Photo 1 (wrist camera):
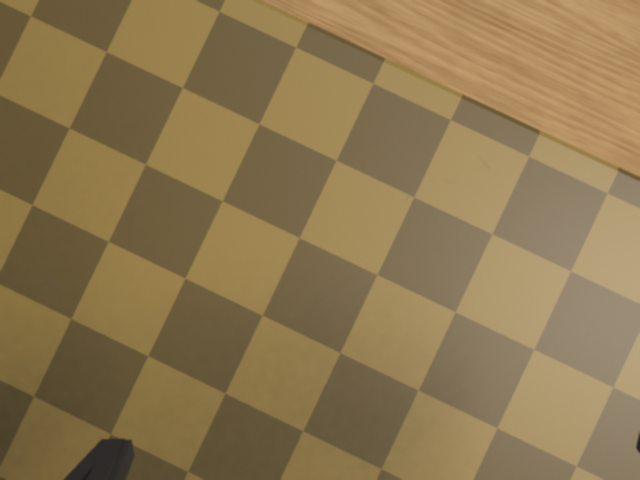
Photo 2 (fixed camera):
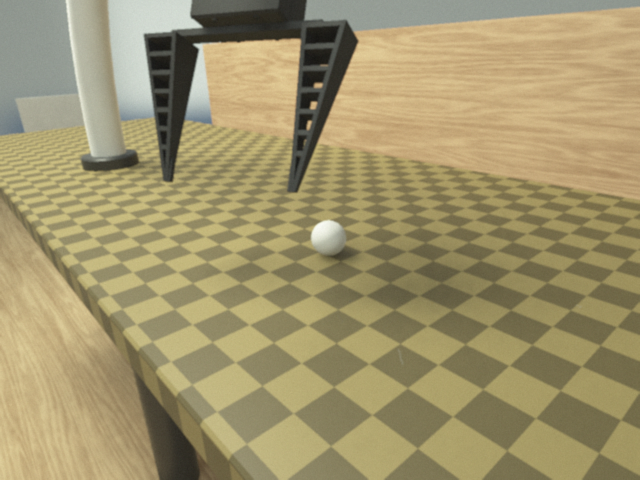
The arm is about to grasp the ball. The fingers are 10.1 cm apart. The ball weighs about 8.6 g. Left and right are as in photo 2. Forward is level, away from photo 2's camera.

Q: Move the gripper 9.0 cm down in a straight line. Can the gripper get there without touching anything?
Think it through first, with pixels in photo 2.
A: Path of the gripper's tip: (226, 186) to (239, 294)
Height above the table: 7.6 cm to -1.5 cm
After 7.6 cm, a finger hits the table at (297, 287).
Answer: No
